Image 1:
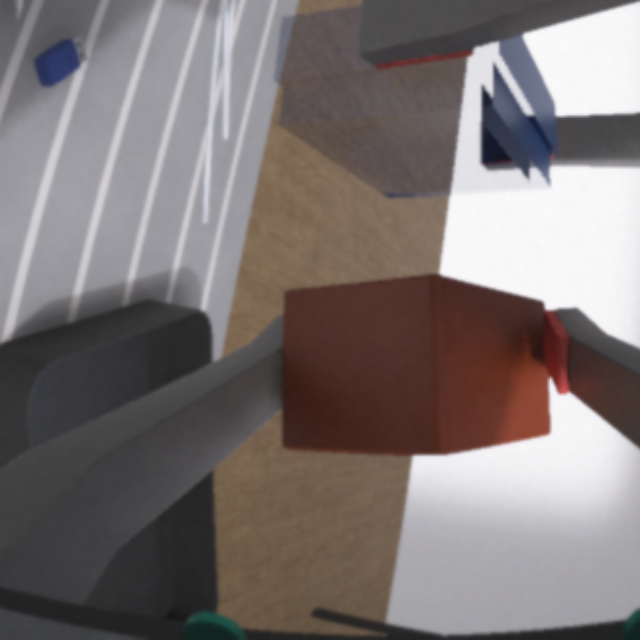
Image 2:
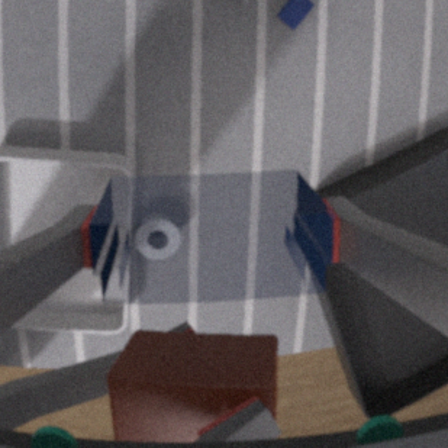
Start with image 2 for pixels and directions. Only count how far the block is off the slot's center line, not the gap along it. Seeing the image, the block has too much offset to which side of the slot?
The left

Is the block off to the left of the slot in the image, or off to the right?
It's off to the left.

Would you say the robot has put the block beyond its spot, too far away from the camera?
No

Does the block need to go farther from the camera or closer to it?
Farther from the camera, by 1.8 mm.

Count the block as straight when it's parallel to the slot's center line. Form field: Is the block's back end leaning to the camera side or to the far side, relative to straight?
The back end leans 4° to the camera side.

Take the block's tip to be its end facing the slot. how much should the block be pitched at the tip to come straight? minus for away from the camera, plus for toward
+4°
